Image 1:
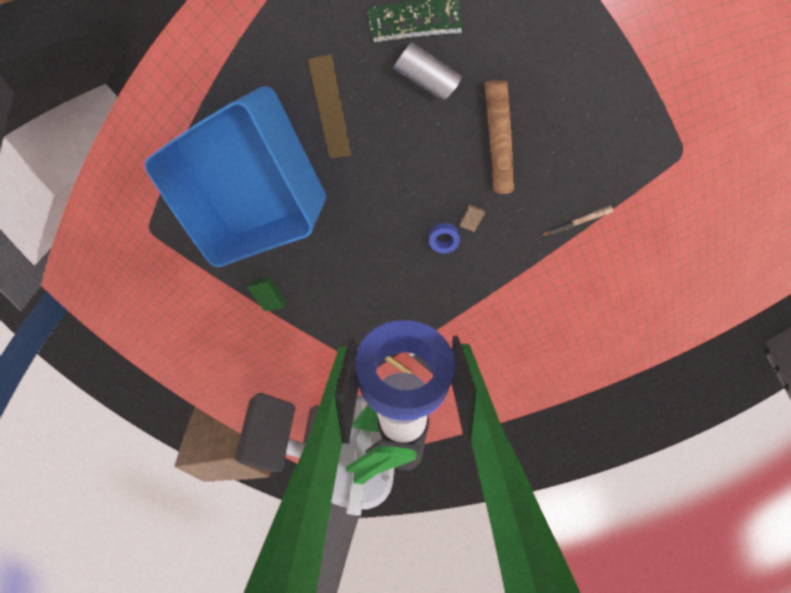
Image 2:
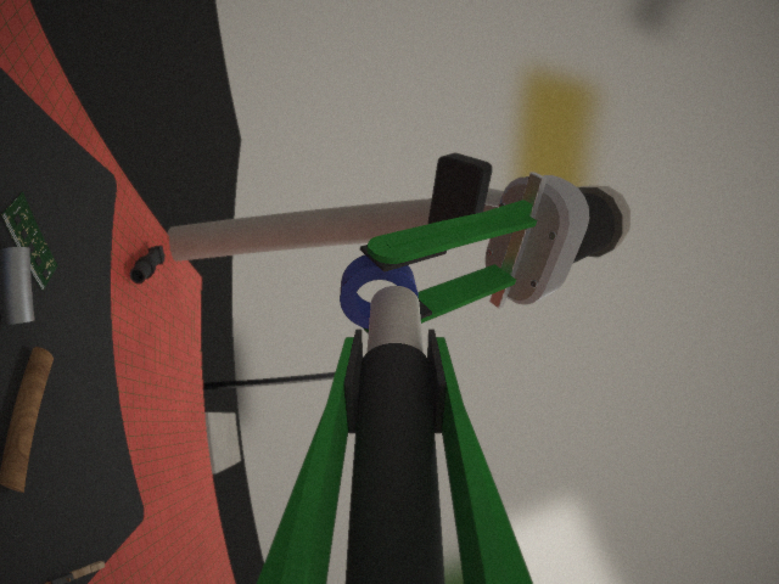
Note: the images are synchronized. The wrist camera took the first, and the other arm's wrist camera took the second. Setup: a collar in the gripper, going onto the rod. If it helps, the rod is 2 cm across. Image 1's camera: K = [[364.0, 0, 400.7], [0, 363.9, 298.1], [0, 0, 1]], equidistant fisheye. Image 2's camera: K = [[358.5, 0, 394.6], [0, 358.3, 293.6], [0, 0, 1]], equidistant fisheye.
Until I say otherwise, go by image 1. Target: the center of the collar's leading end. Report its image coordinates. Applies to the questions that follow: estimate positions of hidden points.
(404, 377)

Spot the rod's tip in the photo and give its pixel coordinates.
(401, 397)

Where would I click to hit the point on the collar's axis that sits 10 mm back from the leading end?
(405, 364)

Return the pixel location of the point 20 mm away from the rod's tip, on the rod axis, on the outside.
(400, 377)

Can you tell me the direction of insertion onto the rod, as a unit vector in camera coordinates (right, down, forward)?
[0.02, 0.55, 0.83]

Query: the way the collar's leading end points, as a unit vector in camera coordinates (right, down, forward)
[-0.03, 0.62, 0.79]

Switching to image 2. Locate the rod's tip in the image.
(395, 305)

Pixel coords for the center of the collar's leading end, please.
(379, 300)

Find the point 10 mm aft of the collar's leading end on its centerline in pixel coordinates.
(378, 287)

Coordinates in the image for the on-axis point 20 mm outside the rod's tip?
(395, 277)

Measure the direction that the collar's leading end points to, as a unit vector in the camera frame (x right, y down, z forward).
[0.08, 0.57, -0.82]

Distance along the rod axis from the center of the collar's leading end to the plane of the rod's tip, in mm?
3.4 mm

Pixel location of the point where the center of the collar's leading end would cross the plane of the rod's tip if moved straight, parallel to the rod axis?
(378, 305)

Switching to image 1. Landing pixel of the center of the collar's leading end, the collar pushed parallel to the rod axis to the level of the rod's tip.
(404, 380)

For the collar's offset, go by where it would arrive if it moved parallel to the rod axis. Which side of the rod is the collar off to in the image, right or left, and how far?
Right, 1.1 mm

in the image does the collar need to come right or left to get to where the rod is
left

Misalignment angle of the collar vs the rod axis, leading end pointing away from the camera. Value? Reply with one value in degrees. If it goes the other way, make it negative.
-4

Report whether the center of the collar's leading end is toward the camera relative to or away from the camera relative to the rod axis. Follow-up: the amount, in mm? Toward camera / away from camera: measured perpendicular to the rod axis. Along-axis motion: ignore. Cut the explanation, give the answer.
6.6 mm away

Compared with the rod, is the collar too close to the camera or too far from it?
Too far

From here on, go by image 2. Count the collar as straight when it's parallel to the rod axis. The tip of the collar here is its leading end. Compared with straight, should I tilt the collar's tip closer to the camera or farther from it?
Farther from the camera.

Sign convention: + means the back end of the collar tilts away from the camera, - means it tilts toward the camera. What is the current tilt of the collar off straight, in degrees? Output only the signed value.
+2
